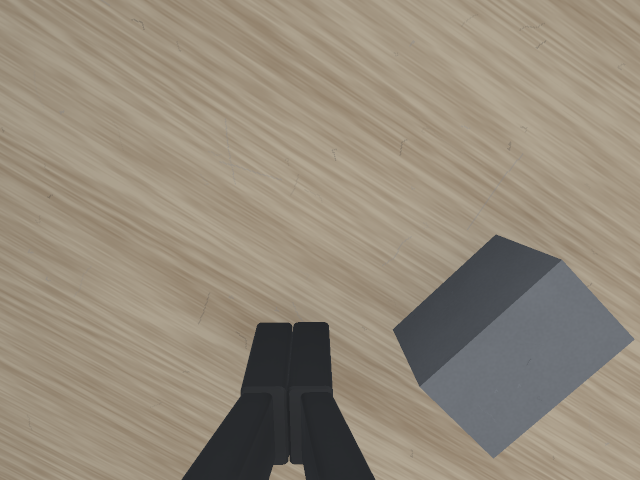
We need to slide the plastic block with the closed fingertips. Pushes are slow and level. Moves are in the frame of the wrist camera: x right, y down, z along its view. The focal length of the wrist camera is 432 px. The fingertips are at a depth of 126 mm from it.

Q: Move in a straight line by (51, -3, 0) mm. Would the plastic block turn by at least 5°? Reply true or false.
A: true

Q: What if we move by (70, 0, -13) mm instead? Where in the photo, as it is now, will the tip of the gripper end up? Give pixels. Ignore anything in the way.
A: (557, 368)
